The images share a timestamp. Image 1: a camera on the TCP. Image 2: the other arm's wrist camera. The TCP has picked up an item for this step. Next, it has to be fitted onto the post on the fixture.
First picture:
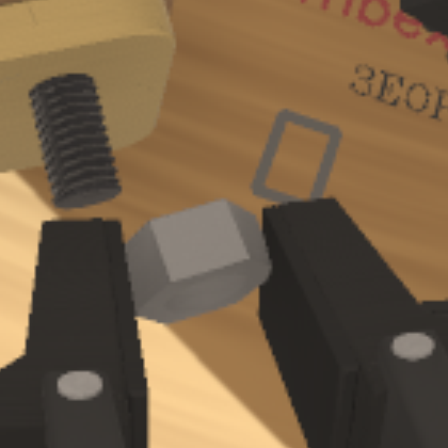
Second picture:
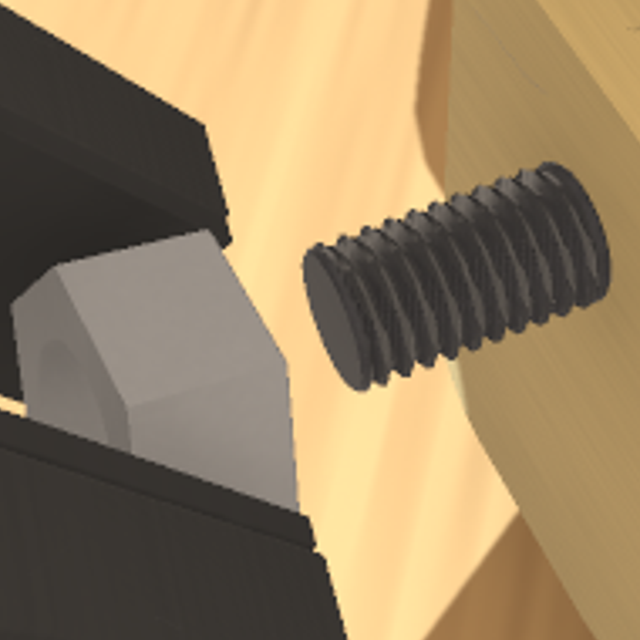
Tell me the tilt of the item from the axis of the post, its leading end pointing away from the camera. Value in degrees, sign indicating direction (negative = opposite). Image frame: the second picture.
12
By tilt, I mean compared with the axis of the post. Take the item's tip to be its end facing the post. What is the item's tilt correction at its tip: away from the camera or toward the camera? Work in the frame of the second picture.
The tip needs 12° toward the camera.
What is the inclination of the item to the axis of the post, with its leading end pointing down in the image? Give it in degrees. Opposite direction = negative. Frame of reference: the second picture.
5
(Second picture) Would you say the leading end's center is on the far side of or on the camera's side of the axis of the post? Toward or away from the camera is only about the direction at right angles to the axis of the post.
Camera's side
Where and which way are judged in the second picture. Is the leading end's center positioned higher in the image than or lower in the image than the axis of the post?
Lower
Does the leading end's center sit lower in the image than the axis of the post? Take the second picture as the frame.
Yes
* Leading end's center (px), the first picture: (184, 234)
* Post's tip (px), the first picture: (88, 199)
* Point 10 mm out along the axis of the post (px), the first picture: (102, 255)
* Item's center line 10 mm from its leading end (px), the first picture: (205, 292)
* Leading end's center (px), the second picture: (227, 392)
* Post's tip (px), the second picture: (331, 322)
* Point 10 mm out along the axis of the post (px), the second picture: (205, 369)
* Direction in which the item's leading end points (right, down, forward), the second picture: [0.85, -0.21, 0.48]
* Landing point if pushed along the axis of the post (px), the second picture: (398, 327)
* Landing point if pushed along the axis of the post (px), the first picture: (163, 161)
